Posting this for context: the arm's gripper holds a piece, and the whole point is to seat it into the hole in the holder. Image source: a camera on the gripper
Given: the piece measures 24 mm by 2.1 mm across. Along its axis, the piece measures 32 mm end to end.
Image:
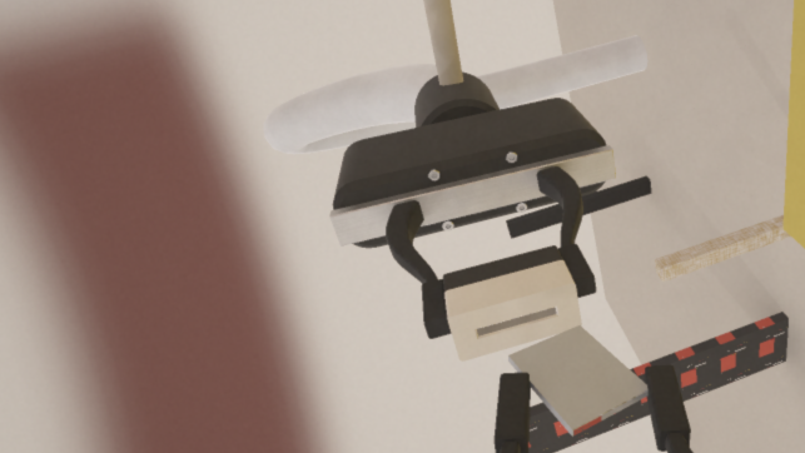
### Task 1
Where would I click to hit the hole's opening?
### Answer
[517, 322]
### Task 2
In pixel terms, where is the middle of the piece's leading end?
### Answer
[545, 342]
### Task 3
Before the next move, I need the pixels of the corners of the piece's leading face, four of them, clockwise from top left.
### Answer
[507, 355], [579, 324], [579, 330], [508, 361]
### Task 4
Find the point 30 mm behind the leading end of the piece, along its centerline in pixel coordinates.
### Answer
[608, 406]
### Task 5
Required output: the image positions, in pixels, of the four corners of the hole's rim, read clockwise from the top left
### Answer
[476, 330], [555, 307], [557, 315], [478, 337]
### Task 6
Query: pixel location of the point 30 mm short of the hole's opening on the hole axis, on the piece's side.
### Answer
[538, 392]
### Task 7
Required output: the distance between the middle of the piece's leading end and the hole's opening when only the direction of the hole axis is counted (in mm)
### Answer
14 mm
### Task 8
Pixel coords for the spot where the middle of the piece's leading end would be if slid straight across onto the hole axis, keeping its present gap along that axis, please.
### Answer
[526, 351]
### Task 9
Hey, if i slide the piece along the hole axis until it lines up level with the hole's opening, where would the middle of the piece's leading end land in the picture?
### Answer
[535, 313]
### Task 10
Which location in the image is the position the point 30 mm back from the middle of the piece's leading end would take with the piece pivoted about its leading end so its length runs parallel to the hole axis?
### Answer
[572, 421]
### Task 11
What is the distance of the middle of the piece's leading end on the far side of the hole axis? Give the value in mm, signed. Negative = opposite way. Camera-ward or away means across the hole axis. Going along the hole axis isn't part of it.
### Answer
-1
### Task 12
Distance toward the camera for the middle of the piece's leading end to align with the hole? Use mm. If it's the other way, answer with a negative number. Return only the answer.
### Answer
-1
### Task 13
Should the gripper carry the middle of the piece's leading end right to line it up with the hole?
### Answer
no
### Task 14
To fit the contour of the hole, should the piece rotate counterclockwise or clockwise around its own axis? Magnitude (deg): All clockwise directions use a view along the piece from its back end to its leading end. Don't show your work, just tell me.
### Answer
counterclockwise, 8°
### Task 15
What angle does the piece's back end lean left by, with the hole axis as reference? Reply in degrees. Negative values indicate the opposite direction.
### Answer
-19
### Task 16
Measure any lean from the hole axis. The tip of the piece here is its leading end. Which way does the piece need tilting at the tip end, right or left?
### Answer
Right
